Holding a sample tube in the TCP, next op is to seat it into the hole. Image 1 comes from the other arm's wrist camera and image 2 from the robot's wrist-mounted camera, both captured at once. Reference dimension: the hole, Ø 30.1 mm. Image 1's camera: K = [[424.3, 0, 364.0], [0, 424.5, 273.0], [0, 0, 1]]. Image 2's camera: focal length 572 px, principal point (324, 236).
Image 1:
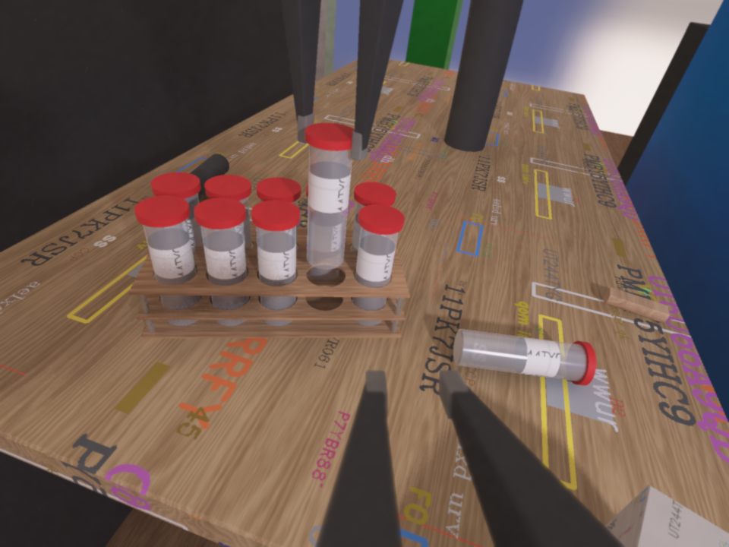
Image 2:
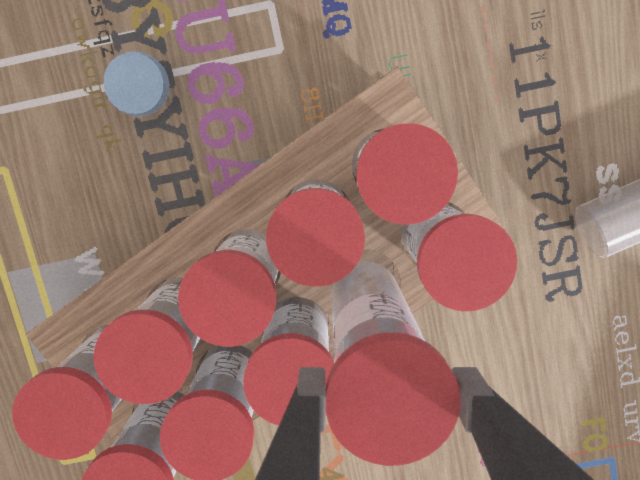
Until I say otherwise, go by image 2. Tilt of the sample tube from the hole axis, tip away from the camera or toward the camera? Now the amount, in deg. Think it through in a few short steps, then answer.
If it were straight, the sample tube would be seen about 17° from end-on
It's seen about 17° from end-on
Its tail end leans 17 - 17 = 0°
Answer: 0 deg
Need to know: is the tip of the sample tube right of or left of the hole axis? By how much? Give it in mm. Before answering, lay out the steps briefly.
Tip at (364, 293), hole at (365, 283)
Gap along the axis ≈ 13.7 mm
Pushed straight in, it lands at (362, 284)
Its miss has a component of 3.2 px left
Scale that way ≈ 2.34 px/mm
Offset = 3.2 / 2.34 = 1.4 mm
Answer: 1.4 mm left
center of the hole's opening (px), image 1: (326, 274)
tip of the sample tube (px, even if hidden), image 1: (325, 259)
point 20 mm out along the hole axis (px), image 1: (327, 253)
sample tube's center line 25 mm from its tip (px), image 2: (369, 312)
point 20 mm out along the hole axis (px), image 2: (369, 297)
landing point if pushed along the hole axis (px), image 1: (324, 274)
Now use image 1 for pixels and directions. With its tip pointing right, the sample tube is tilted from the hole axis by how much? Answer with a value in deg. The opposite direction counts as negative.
0
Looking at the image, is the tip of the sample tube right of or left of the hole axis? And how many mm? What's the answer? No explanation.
1.3 mm left
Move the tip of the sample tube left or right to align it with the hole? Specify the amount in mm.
1.3 mm right
